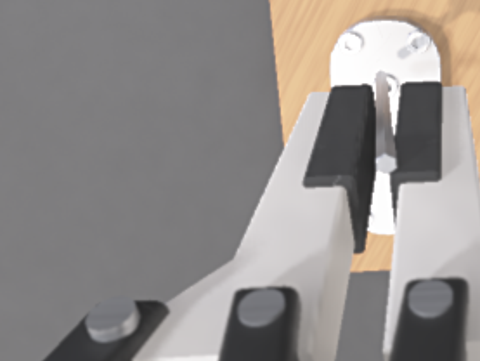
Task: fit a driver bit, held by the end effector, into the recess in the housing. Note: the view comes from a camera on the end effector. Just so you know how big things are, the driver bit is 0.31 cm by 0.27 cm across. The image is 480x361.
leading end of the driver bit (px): (381, 76)
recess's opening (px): (384, 87)
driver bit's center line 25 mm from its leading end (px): (382, 98)
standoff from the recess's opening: 8.4 mm
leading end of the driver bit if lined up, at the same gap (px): (382, 97)
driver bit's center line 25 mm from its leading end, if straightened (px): (373, 109)
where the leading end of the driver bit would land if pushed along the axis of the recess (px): (383, 67)
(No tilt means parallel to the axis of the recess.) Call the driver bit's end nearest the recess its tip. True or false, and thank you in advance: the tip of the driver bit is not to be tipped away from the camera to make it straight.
True
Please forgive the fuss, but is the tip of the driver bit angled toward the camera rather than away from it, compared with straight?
No
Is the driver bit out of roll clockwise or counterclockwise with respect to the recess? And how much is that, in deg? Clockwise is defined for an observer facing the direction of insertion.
Can't tell exactly from this view: probably between 28 degrees clockwise and 5 degrees counterclockwise. I'd look again from closer, or from another side.
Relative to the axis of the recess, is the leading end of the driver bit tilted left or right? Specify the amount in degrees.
3 degrees left
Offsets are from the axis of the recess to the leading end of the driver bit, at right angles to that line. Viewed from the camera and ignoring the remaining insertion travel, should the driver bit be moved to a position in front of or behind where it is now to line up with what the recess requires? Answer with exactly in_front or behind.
behind
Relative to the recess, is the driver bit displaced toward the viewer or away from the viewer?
Toward the viewer
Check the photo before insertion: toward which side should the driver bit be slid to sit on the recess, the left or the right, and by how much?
The right, 1.4 mm
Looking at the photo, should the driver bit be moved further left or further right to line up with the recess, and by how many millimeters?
Further right, 1.4 mm
